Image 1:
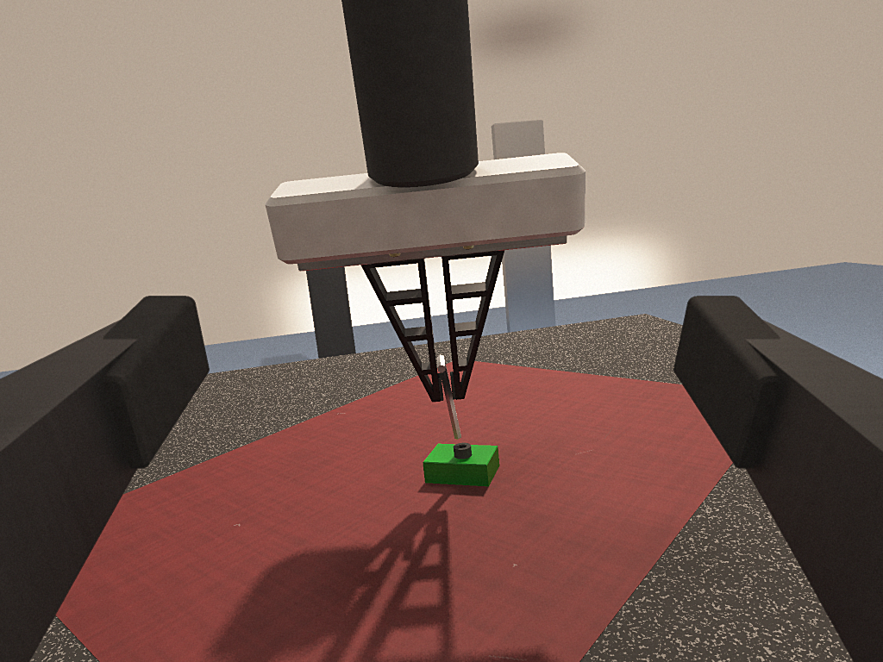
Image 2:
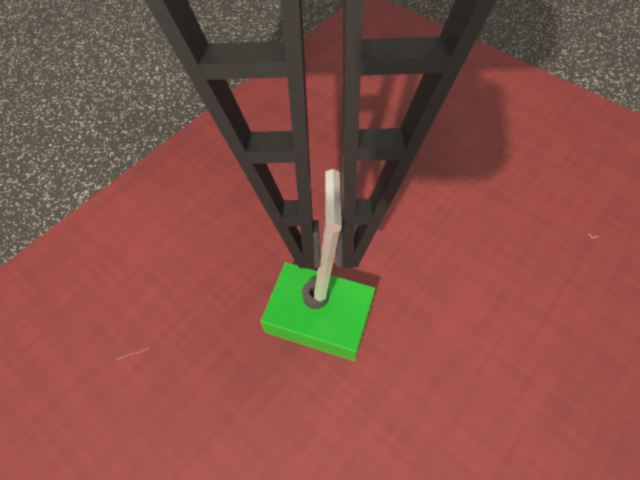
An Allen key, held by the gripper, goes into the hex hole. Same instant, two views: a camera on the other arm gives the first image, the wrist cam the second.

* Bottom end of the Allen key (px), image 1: (458, 437)
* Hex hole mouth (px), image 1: (462, 446)
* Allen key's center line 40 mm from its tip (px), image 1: (443, 370)
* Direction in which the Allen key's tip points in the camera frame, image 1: [0.21, 0.95, 0.24]
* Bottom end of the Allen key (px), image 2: (319, 295)
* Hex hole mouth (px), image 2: (315, 291)
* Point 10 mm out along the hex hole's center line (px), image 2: (314, 279)
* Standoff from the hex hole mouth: 4 mm
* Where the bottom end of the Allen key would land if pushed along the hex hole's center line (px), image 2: (320, 300)
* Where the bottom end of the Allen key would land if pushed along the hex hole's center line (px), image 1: (458, 444)

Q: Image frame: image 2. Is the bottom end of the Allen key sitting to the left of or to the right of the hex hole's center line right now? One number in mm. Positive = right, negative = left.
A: 1

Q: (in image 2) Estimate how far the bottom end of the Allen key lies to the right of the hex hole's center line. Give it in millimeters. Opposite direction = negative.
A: 1

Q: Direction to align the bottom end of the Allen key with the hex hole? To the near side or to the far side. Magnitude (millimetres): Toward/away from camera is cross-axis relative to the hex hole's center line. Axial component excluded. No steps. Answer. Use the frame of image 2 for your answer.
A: Far side, 4 mm

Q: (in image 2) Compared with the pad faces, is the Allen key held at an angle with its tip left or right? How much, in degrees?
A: Left, 6 degrees

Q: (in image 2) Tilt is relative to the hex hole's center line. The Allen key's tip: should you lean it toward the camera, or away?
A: away

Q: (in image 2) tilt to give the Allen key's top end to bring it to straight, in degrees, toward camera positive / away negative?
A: +2°

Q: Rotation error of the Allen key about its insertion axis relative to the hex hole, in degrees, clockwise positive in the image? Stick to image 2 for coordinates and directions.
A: -19

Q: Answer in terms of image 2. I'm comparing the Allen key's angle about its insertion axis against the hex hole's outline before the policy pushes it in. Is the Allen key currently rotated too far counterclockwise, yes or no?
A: Yes.

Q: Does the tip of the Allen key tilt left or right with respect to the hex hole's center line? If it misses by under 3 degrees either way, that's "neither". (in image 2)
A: Left

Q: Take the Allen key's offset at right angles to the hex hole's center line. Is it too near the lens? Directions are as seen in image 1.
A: No

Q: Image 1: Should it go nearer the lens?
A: Yes

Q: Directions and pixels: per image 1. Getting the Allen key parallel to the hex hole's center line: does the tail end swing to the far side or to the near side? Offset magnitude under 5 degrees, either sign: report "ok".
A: ok

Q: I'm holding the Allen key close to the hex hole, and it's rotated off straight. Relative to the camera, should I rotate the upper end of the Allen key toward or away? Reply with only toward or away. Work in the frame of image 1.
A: away
